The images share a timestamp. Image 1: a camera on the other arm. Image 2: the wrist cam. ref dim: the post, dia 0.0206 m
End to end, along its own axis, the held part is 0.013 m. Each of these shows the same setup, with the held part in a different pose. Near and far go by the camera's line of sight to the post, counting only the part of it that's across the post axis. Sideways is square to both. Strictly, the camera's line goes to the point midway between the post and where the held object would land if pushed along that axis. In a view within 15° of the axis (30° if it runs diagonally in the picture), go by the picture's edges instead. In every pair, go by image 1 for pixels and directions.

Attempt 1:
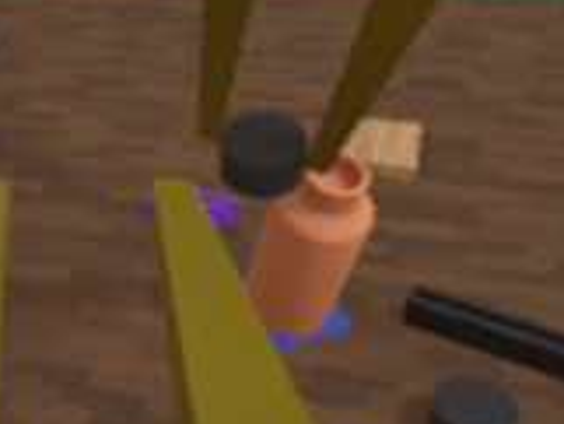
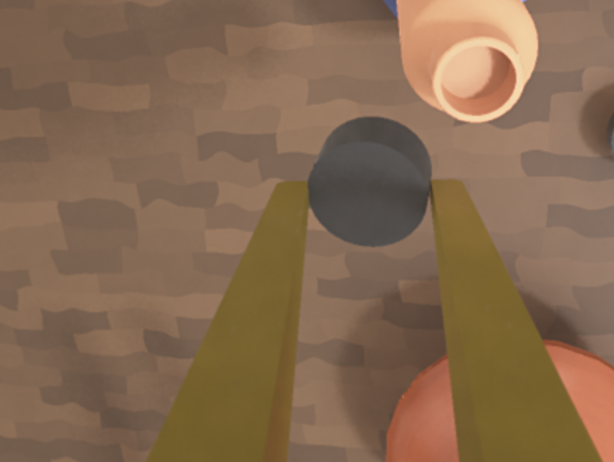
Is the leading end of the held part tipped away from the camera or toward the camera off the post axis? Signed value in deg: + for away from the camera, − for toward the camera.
-2.0
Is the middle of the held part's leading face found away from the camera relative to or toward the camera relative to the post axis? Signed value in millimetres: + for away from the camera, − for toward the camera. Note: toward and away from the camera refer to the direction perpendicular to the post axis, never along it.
-18.4
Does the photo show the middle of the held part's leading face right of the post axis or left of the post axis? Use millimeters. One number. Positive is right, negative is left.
-22.2
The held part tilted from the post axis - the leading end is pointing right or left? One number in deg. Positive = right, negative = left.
8.2
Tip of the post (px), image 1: [337, 171]

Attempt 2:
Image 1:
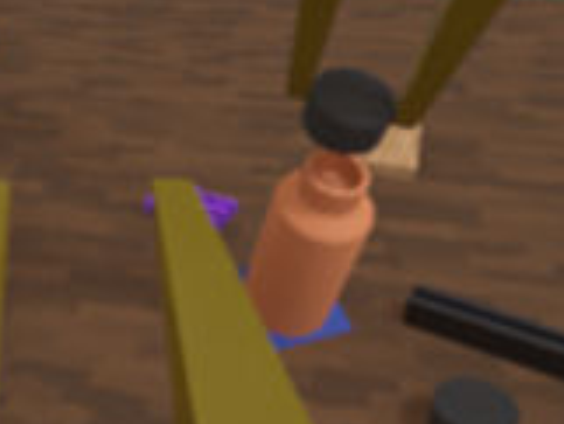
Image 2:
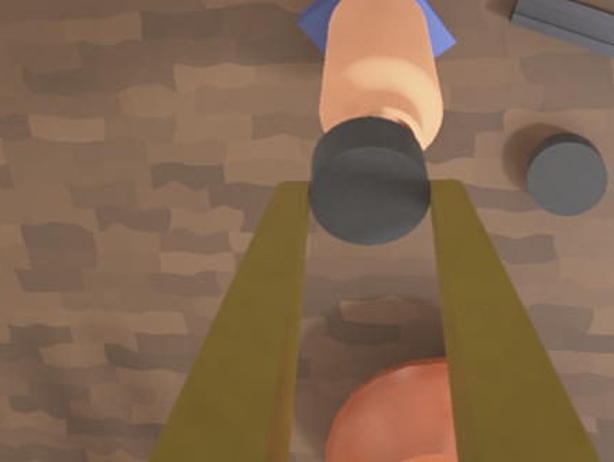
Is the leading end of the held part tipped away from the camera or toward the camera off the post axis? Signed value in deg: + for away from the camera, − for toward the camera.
0.9
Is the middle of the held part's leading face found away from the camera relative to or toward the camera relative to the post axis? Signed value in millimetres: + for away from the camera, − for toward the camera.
3.5
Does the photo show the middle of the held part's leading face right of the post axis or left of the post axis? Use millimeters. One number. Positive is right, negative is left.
-4.0
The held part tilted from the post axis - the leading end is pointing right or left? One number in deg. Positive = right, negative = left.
-1.9
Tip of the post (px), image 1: [337, 171]

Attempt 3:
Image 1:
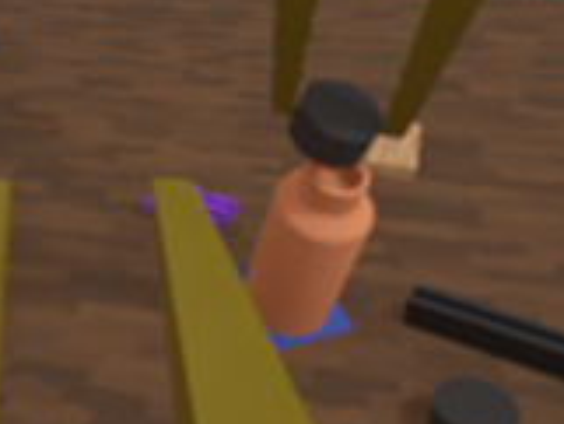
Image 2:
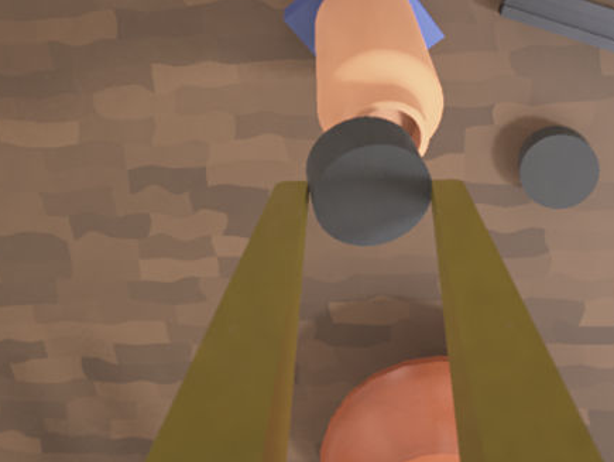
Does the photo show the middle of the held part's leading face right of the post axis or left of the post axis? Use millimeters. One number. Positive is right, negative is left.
-6.8
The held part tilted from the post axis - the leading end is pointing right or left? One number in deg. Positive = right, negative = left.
-7.0
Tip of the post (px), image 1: [337, 171]

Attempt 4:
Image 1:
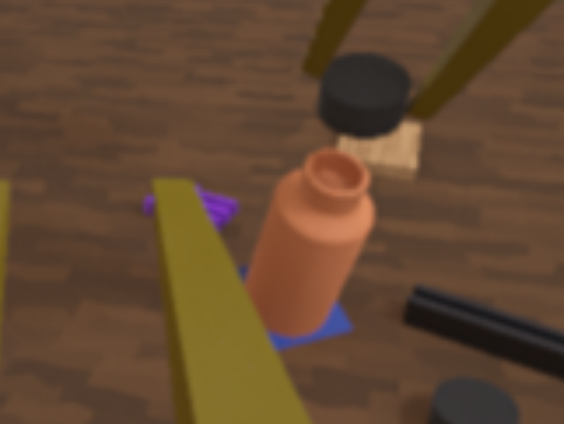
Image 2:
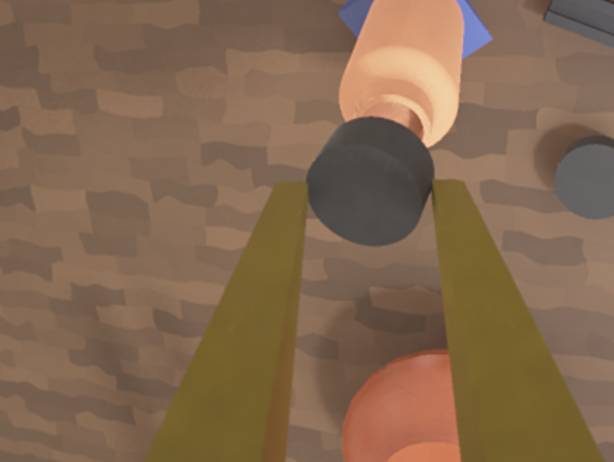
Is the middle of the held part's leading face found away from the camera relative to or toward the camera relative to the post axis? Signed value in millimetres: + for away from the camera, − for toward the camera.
3.8
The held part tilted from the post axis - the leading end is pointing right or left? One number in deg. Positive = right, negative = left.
8.4
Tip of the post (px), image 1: [337, 171]

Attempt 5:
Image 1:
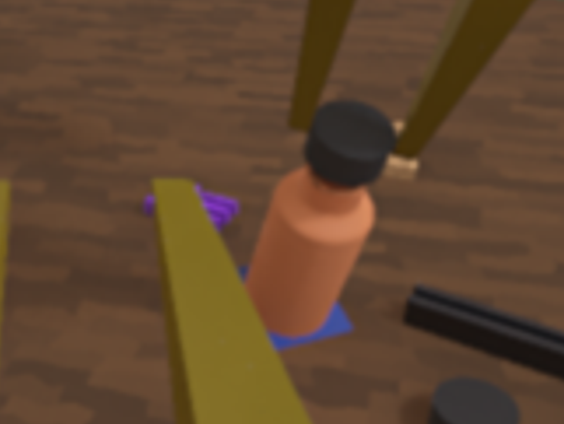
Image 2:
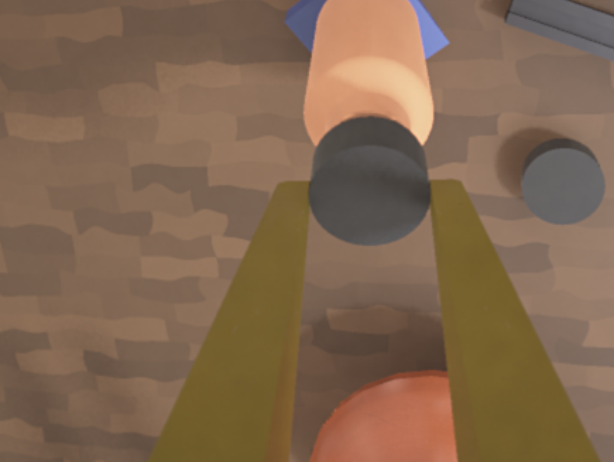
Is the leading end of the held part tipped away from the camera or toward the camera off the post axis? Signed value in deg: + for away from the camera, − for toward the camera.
0.0
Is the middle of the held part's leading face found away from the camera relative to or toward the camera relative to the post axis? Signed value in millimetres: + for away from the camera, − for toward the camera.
0.0
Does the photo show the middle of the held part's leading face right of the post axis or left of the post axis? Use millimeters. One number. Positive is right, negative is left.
0.0
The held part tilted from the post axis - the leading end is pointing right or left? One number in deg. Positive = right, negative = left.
0.0
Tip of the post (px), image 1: [337, 171]

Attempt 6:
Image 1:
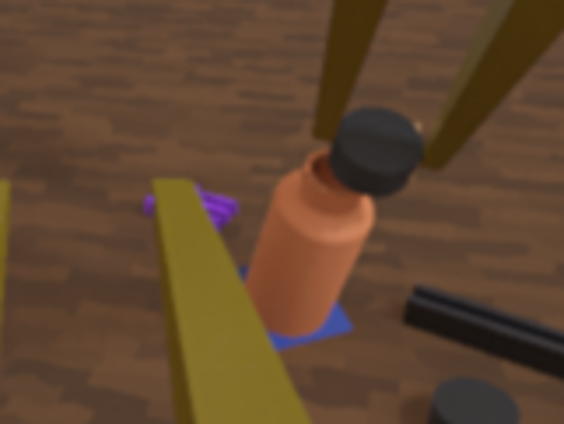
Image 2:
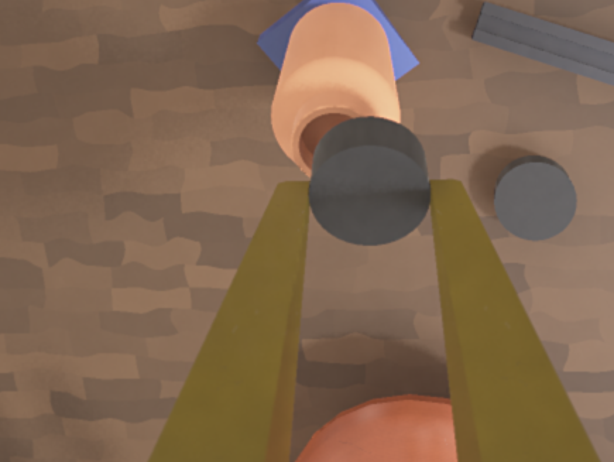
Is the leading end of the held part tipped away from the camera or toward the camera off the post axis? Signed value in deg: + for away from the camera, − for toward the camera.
6.2
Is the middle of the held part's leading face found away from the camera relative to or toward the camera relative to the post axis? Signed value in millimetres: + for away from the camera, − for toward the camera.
-0.3
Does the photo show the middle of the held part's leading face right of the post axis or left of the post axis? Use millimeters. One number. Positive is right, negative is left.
8.0
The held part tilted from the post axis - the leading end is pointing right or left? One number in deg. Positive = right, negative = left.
0.3
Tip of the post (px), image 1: [337, 171]
